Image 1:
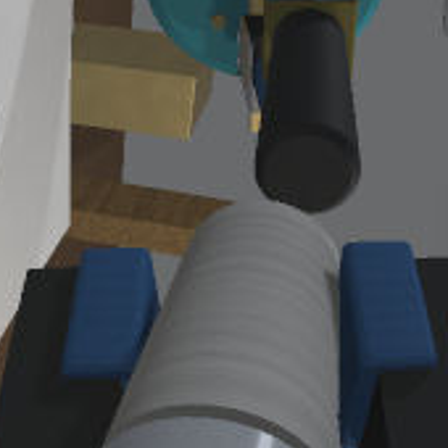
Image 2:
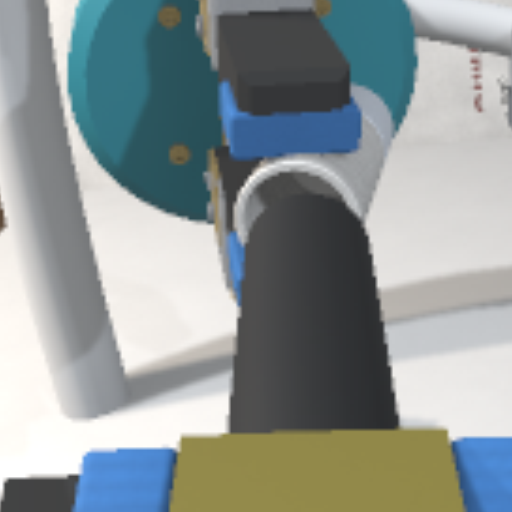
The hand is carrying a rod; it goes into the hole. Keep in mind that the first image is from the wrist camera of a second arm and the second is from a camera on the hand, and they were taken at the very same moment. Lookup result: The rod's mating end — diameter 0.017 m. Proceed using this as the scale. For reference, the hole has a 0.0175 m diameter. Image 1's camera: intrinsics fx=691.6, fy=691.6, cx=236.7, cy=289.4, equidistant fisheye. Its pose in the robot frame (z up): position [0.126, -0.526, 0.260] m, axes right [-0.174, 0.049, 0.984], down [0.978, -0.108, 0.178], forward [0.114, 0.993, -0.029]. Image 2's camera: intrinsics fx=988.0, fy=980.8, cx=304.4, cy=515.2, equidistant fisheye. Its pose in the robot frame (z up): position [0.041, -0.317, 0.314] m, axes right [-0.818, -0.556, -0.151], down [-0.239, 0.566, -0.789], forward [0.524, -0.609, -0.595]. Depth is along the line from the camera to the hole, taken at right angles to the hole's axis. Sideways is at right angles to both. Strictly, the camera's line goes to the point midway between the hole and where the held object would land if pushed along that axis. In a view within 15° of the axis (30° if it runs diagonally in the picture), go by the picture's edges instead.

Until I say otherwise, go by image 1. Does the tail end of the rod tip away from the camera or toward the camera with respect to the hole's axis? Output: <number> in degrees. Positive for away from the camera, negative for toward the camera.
-10
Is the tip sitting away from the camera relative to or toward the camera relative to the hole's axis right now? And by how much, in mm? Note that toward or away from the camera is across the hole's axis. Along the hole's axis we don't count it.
toward, 6.0 mm
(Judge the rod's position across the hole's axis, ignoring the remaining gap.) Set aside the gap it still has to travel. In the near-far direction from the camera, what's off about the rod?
It's too near the camera.
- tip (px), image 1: (307, 175)
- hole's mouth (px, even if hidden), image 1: (262, 271)
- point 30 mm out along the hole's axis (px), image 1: (280, 186)
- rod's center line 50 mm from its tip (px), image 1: (308, 58)
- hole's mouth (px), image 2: (296, 221)
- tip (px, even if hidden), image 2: (307, 245)
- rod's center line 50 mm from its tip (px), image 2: (314, 459)
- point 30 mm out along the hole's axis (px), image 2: (257, 298)
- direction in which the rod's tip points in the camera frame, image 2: [-0.01, -0.64, 0.77]
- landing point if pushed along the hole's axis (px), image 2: (330, 196)
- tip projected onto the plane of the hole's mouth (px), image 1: (299, 236)
